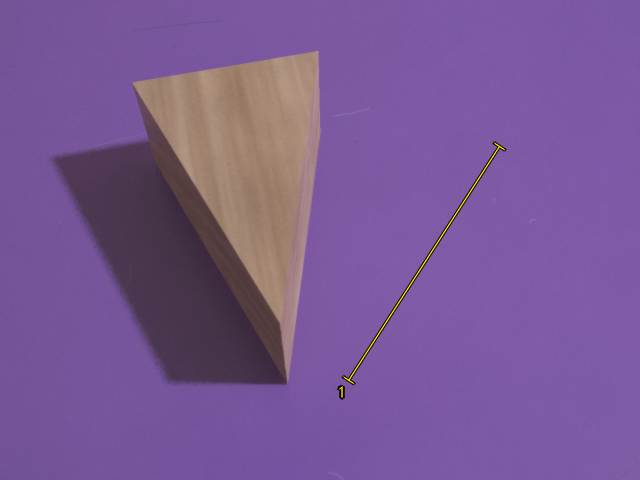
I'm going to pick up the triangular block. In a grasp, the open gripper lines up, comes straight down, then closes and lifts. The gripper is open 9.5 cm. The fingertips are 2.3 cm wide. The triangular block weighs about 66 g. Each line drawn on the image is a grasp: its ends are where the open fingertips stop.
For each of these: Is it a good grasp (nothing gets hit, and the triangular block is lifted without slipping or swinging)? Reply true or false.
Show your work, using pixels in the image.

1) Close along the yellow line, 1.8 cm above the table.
Open fingertips: [348, 380] and [499, 146]
Way in: clear.
Between the pads: nothing. They close 0.9 cm to the side of it.
Answer: false
